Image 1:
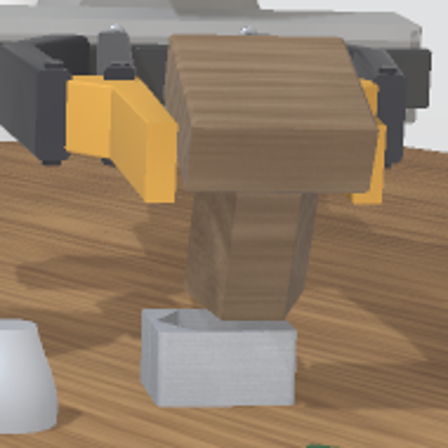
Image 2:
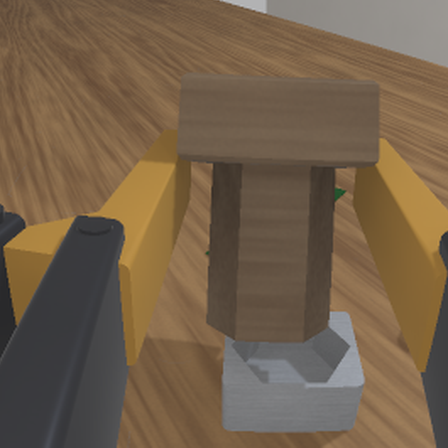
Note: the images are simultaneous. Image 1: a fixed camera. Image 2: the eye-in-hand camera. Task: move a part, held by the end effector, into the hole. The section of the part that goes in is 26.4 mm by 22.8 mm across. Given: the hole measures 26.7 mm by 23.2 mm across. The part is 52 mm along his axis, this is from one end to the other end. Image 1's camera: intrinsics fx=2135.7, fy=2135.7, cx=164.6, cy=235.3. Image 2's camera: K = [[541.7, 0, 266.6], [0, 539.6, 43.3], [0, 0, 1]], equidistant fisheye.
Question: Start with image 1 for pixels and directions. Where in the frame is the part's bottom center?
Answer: (244, 289)

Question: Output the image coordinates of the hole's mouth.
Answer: (217, 320)

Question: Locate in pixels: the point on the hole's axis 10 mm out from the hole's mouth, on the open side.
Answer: (219, 274)

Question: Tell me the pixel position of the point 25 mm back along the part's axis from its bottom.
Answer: (257, 191)

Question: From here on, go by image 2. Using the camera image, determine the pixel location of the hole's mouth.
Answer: (291, 346)

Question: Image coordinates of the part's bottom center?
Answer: (267, 326)

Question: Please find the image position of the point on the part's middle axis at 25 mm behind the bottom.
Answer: (272, 215)

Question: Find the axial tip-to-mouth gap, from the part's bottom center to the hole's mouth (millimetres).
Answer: 6.6

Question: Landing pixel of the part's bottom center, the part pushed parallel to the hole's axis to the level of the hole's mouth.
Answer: (266, 347)

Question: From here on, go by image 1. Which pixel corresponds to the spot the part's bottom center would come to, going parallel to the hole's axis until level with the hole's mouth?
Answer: (243, 319)

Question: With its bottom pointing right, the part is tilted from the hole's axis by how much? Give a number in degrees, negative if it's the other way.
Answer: -5

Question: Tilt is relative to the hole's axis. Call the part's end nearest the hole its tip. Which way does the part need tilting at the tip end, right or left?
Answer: Right

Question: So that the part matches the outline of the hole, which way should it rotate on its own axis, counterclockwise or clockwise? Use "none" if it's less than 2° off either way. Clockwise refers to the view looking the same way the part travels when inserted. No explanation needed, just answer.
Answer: none

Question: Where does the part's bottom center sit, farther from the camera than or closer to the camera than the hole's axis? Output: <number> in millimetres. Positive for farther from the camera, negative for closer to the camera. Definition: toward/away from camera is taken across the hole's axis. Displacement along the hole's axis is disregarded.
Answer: 1.5

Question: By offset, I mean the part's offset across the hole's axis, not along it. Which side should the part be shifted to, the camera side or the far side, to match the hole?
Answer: The camera side, 1.5 mm.

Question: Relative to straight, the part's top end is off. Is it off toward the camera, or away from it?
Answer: toward

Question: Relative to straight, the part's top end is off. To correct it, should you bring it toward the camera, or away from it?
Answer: away
